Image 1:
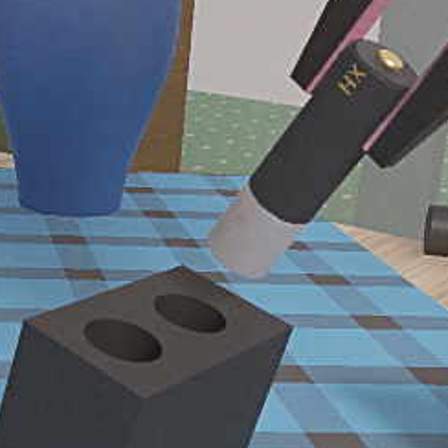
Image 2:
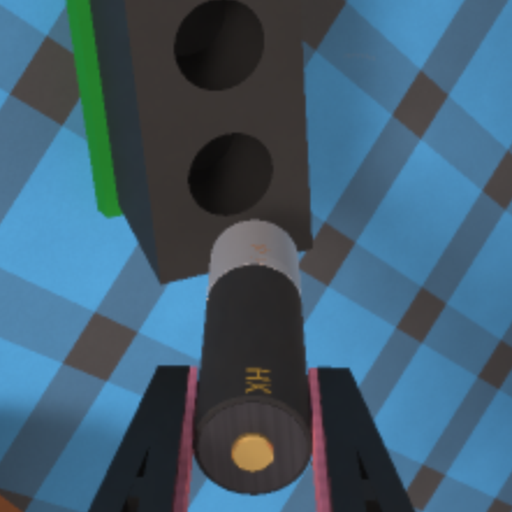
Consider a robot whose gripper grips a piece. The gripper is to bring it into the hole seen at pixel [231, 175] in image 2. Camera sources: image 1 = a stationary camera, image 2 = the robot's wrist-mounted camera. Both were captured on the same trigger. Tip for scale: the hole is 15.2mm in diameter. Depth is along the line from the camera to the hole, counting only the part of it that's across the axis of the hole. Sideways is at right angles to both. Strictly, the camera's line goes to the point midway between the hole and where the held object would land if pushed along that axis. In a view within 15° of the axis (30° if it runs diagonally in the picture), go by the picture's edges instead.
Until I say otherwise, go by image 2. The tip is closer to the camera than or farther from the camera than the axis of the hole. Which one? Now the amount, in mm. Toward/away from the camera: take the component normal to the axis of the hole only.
8.6 mm farther
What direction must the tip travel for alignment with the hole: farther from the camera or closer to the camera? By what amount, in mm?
8.6 mm closer
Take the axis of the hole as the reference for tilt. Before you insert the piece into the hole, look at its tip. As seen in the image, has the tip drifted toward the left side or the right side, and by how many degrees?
The right side, 15 degrees
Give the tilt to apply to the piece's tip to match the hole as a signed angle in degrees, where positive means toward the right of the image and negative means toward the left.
-15°
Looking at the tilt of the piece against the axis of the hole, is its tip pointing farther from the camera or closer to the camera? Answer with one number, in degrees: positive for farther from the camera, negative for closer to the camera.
13
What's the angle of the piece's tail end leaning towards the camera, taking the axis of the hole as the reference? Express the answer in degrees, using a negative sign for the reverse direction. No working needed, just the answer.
13
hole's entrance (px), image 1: [190, 313]
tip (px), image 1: [236, 253]
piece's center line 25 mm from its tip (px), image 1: [306, 165]
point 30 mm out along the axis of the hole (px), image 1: [235, 177]
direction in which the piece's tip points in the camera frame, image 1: [-0.41, 0.68, 0.61]
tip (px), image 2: [254, 259]
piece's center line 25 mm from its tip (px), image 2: [253, 338]
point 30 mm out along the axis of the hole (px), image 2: [295, 254]
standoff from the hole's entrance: 11.7 mm
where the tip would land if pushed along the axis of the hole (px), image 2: [232, 228]
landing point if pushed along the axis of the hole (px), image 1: [219, 303]
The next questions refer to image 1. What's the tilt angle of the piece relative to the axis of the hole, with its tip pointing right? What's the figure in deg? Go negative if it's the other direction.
-16
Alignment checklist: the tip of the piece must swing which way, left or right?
right
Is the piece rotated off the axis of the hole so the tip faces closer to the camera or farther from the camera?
farther
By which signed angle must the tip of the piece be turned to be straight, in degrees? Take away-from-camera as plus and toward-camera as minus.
-12°
